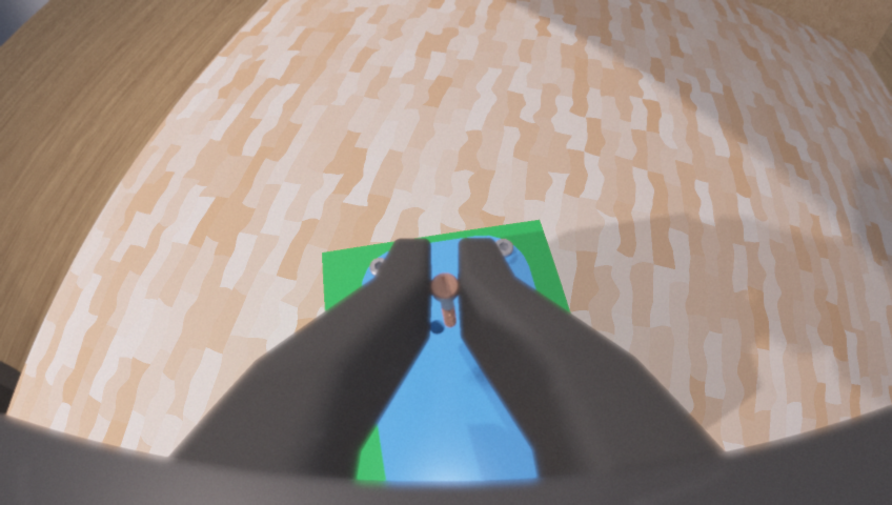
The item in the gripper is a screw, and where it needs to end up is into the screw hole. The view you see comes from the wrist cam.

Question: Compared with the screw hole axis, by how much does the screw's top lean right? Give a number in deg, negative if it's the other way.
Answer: -3.7
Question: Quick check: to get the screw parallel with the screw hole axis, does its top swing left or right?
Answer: right
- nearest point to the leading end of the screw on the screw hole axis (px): x=436, y=321
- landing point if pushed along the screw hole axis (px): x=450, y=327
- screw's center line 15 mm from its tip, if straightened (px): x=451, y=294
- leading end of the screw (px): x=450, y=322
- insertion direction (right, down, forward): [-0.01, 0.51, 0.86]
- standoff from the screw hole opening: 4 mm
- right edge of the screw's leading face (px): x=456, y=321
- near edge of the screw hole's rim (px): x=437, y=334
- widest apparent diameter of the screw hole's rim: 16 px
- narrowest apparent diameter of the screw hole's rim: 14 px
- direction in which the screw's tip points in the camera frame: [0.05, 0.48, 0.87]
